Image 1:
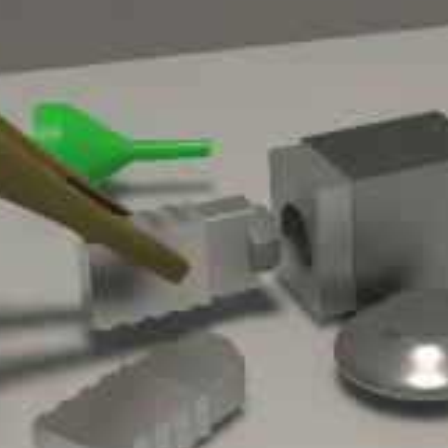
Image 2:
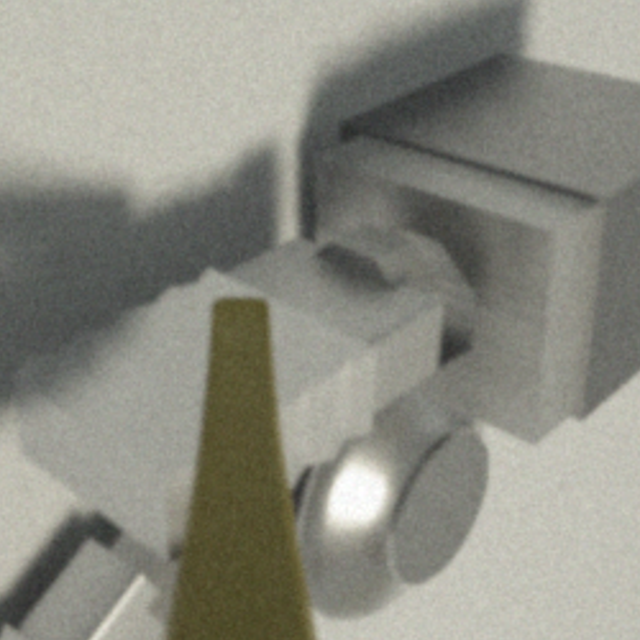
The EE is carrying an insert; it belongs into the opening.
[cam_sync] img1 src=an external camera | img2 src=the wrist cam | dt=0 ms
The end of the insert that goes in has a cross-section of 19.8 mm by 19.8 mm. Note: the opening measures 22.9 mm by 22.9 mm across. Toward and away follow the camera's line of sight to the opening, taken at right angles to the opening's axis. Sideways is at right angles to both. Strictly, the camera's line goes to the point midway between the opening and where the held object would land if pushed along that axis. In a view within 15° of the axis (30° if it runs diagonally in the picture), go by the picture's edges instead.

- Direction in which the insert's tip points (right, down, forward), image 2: [0.69, -0.33, 0.64]
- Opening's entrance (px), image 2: [413, 298]
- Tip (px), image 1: [269, 236]
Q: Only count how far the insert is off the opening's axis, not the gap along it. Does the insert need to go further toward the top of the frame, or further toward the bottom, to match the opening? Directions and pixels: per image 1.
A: Further toward the bottom
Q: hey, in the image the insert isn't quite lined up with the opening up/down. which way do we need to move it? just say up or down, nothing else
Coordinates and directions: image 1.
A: down
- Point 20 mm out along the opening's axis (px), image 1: [236, 253]
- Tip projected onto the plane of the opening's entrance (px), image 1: [289, 232]
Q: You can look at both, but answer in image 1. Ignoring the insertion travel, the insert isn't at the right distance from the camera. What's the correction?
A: Bring it closer to the camera.
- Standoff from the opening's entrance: 7 mm
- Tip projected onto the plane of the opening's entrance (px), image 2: [415, 271]
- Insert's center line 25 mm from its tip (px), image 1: [193, 253]
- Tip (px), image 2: [388, 287]
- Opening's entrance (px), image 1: [295, 239]
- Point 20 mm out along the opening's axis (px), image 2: [331, 349]
